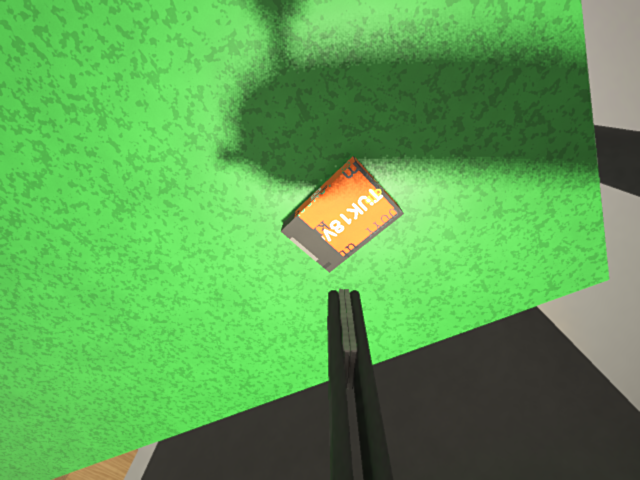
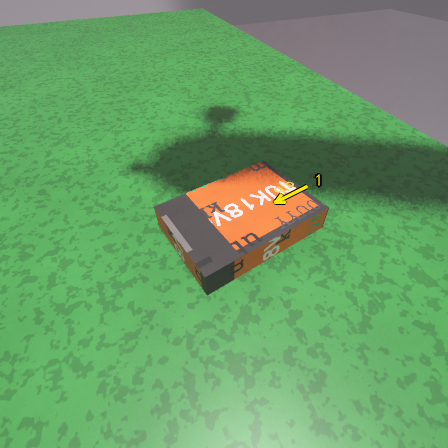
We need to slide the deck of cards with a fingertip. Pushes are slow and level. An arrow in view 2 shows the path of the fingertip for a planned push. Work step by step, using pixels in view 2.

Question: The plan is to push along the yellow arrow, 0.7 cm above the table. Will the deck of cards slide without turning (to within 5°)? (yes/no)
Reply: Center of mass: (240, 217)
Path: (306, 186) to (275, 202)
The line of the push goes through the center of mass.
That leaves almost no lever to turn it.
Answer: yes
